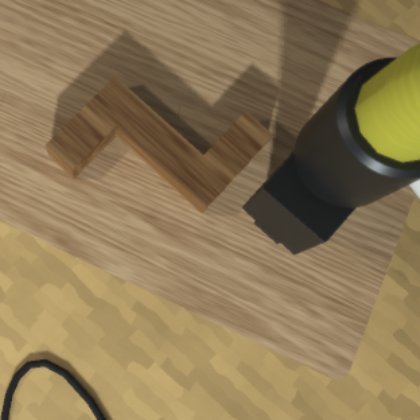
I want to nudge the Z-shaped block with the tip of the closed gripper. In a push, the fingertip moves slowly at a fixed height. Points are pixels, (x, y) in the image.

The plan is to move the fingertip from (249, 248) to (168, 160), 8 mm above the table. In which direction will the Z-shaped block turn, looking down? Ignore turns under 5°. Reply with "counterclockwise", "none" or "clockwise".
none
